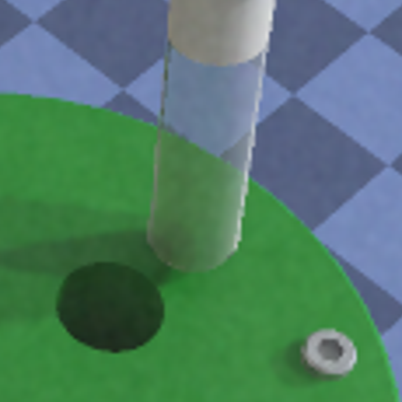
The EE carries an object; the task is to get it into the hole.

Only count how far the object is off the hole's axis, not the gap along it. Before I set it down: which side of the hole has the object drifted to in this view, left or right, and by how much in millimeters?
Right, 7.2 millimeters
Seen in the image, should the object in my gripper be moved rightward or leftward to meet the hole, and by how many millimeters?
Leftward, 7.2 mm
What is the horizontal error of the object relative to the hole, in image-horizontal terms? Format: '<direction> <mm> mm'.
right 7.2 mm
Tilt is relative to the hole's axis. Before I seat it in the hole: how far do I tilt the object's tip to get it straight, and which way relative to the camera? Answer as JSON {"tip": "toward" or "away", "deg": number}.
{"tip": "away", "deg": 4.4}
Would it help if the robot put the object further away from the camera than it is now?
No
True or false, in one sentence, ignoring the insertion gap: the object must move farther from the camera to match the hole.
False, it must not move farther from the camera.
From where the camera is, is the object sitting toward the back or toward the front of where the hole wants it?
back
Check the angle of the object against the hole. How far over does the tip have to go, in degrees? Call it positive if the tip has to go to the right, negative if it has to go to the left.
-6.8°
